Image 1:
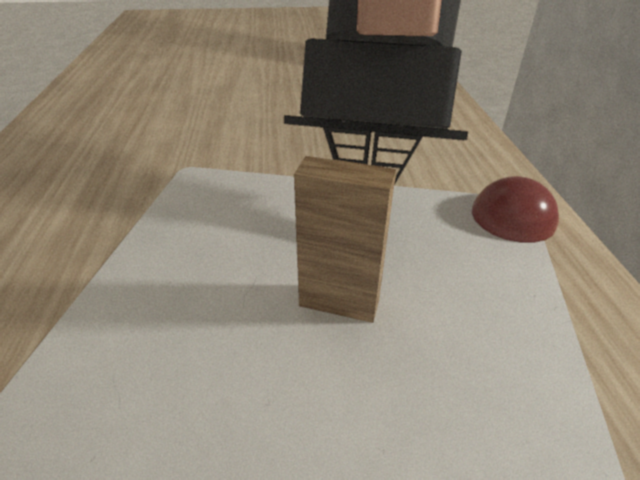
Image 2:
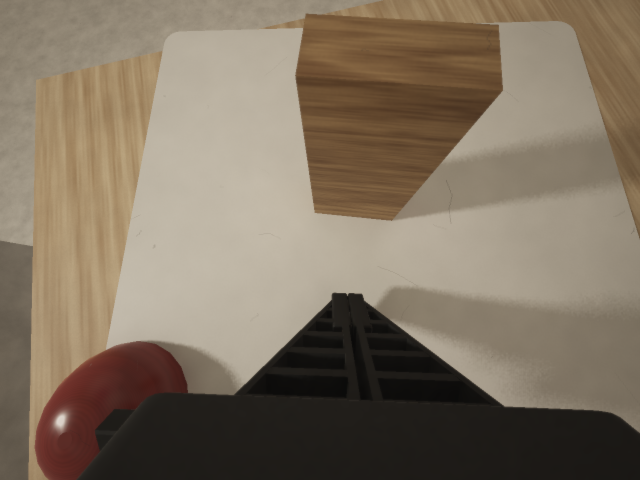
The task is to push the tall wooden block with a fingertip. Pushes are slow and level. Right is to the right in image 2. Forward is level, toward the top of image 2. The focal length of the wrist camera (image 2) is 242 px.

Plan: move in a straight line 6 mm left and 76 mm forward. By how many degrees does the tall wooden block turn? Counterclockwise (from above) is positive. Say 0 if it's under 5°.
-42
